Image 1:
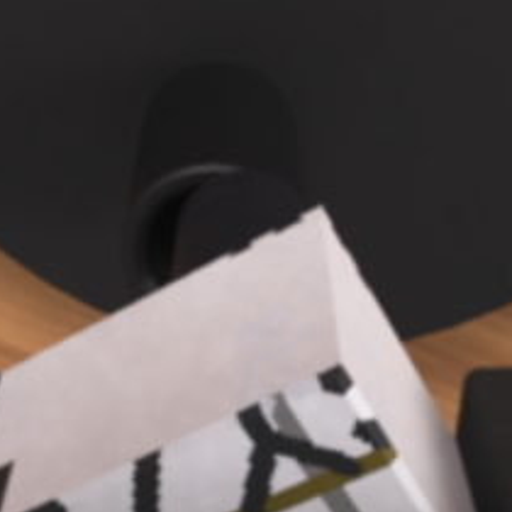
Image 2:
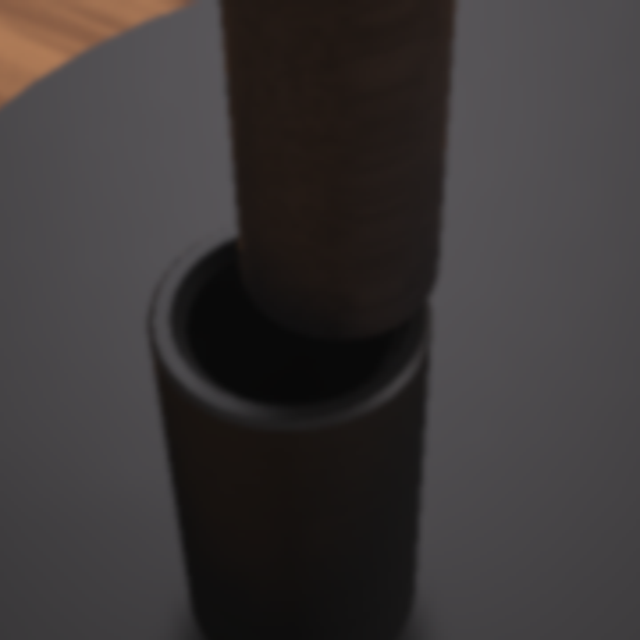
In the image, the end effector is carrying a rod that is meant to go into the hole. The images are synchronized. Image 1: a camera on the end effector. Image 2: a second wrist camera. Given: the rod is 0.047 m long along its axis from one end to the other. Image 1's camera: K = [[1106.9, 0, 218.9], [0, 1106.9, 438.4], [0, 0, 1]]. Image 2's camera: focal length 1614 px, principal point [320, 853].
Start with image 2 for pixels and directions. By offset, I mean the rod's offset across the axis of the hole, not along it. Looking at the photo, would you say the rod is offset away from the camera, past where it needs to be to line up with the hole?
Yes
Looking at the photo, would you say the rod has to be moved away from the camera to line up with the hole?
No
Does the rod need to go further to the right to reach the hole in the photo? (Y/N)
N
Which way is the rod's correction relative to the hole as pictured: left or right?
Left
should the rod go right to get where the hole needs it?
no
